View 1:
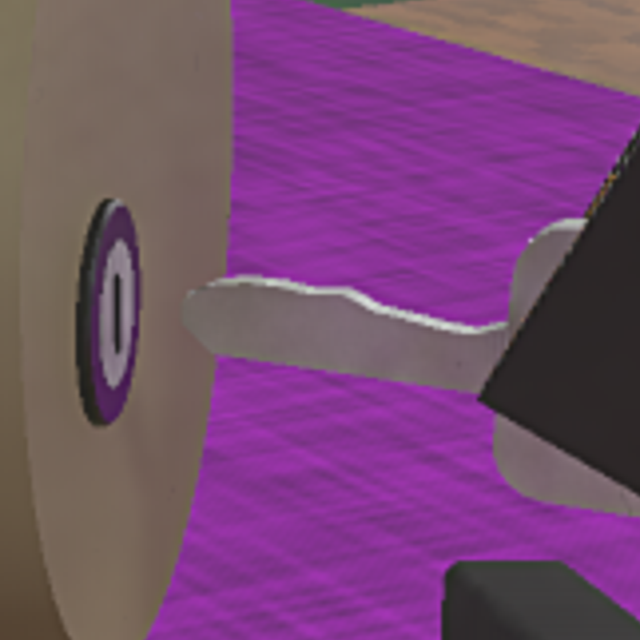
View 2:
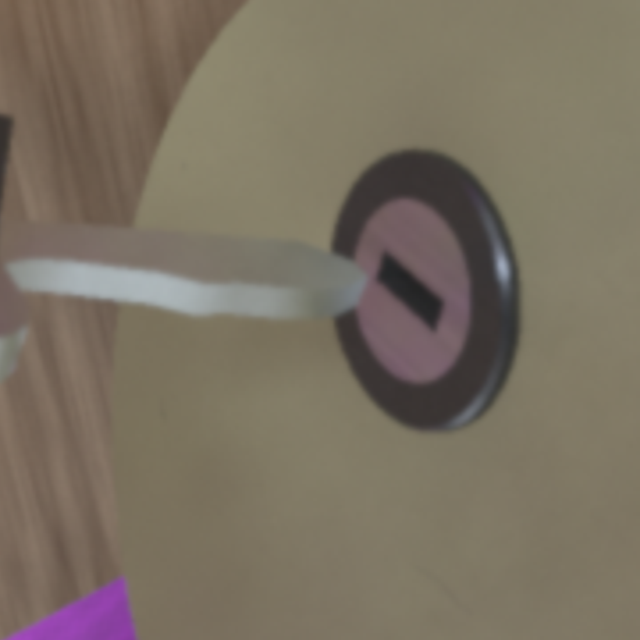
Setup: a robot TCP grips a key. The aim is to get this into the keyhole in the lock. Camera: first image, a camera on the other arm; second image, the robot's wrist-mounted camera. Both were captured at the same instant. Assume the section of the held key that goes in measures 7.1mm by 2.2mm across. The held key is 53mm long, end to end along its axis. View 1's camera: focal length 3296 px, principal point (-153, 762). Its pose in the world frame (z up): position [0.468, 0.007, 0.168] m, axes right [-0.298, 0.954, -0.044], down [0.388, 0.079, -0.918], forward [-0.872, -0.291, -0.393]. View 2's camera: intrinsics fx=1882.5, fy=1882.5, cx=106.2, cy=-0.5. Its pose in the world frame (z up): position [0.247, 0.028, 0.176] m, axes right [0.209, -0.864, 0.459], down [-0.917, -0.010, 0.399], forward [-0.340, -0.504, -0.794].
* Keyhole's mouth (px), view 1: (116, 313)
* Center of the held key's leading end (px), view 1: (184, 306)
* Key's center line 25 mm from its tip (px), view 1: (463, 347)
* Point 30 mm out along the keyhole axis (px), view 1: (453, 327)
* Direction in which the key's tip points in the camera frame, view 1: [-0.92, -0.19, 0.33]
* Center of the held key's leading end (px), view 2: (354, 283)
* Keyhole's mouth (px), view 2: (409, 290)
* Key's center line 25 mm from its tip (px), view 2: (31, 262)
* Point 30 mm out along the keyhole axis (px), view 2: (42, 322)
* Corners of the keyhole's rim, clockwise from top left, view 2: (384, 248), (446, 301), (435, 334), (375, 279)
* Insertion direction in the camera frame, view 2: [0.86, 0.01, 0.50]
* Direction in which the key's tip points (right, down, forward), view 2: [0.88, 0.12, 0.47]
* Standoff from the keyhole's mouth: 6.7 mm
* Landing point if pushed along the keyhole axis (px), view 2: (429, 276)
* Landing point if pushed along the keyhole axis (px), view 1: (111, 303)
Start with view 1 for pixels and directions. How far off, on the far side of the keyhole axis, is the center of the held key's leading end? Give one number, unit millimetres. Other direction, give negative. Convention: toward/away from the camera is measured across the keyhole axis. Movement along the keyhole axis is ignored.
-2.3
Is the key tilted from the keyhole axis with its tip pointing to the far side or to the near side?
Far side
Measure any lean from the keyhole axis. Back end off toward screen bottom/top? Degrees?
Toward screen bottom, 6°
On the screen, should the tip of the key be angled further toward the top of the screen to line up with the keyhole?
No
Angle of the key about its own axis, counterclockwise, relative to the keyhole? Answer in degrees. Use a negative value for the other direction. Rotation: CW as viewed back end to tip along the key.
0
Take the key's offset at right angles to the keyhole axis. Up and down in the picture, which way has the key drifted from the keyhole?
Up
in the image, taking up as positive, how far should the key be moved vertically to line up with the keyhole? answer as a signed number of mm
-0.9 mm
